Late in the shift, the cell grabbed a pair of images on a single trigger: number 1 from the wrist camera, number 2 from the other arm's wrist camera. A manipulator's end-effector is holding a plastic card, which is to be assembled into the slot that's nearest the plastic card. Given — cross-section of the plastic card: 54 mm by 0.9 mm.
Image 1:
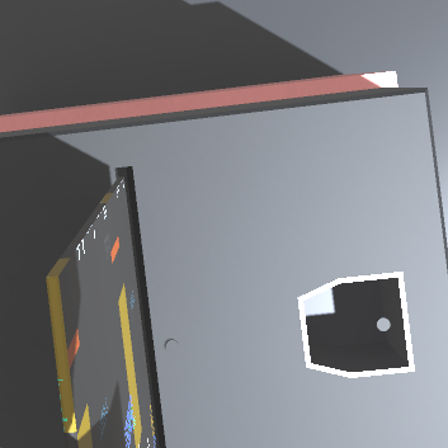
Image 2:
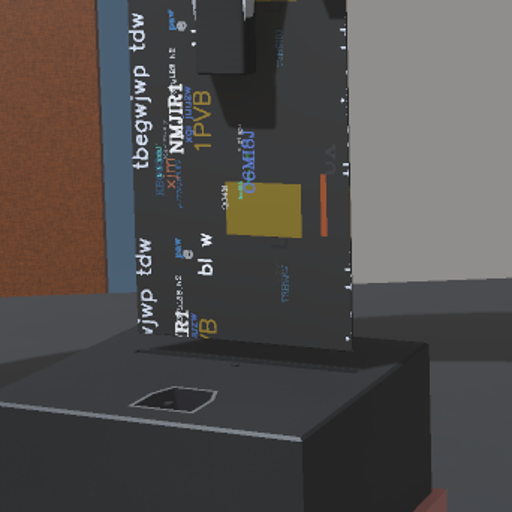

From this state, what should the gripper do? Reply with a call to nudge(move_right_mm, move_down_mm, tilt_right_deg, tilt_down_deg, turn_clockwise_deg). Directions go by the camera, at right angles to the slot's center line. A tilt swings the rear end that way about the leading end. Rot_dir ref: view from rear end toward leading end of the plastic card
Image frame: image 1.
nudge(0.3, -0.2, 1, 0, 0)
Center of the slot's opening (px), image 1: (145, 348)
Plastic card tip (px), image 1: (142, 357)
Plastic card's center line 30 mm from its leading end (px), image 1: (133, 418)
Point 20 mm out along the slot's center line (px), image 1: (141, 384)
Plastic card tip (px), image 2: (242, 341)
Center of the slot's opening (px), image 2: (243, 361)
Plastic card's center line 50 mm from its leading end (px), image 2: (236, 123)
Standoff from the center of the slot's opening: 4.4 mm
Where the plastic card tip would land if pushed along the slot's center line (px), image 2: (242, 360)
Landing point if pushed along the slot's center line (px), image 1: (143, 350)
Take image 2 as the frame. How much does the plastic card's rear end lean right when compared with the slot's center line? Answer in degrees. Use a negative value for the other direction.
0
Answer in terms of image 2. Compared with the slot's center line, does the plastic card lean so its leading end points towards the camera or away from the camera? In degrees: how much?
Towards, 1 degree
